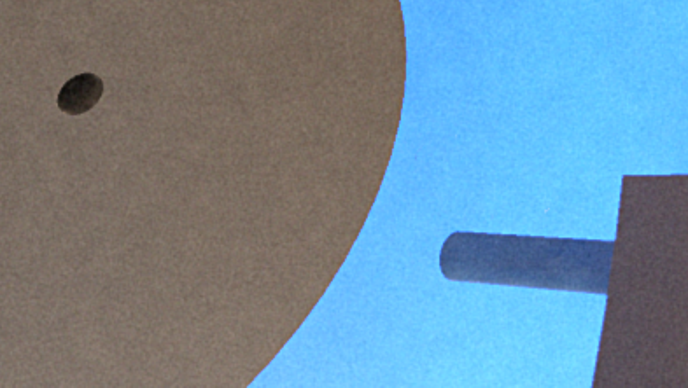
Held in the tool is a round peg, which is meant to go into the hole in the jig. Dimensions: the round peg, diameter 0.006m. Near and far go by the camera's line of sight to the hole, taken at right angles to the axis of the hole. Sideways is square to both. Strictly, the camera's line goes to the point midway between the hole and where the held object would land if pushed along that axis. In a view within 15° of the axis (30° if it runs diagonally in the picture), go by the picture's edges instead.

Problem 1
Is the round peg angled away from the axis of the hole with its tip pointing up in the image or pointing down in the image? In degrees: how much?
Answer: 18.3° down

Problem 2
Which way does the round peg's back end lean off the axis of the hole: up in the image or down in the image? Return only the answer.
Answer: up

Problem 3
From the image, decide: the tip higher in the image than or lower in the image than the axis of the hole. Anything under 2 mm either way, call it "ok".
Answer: higher

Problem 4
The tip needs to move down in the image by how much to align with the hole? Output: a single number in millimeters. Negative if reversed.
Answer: 6.9

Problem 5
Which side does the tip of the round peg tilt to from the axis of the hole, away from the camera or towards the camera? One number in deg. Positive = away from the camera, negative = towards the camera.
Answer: 14.3

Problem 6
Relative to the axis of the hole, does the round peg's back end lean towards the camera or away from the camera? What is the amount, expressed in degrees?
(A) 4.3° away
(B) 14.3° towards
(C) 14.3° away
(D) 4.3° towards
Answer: B

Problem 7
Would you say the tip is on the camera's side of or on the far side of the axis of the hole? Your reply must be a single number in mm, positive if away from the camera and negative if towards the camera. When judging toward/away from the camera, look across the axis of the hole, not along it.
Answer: 4.9

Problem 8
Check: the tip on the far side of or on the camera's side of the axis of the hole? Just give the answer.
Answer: far side

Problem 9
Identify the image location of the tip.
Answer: (456, 256)

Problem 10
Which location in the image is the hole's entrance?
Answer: (80, 93)

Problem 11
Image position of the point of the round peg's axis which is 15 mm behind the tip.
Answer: (555, 263)

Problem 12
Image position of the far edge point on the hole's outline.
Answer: (96, 103)

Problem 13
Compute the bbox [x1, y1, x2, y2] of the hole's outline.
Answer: [57, 72, 103, 115]

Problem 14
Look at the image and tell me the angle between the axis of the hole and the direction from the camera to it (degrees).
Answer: 40.8

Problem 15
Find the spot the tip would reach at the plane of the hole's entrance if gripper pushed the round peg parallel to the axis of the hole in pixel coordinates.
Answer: (137, 68)

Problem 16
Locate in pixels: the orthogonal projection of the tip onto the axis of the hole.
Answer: (405, 296)
